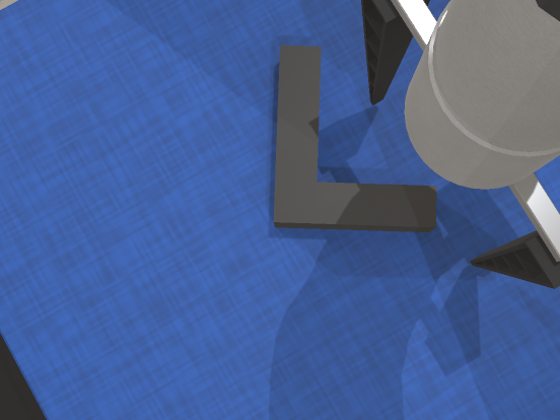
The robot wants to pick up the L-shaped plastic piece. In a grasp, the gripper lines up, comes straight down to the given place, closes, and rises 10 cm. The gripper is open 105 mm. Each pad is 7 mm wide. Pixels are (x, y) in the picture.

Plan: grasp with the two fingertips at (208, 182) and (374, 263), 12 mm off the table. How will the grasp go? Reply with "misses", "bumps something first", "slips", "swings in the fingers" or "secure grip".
slips
